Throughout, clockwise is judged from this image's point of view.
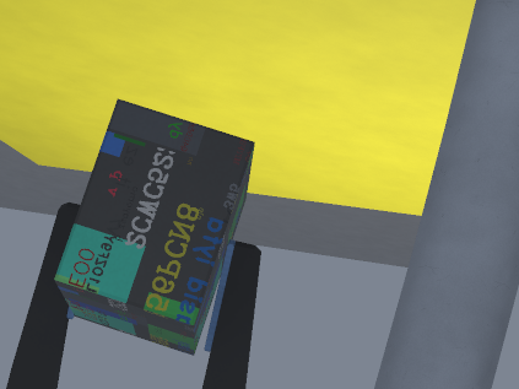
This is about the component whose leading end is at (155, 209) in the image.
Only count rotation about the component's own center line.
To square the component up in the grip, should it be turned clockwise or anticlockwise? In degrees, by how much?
5° anticlockwise
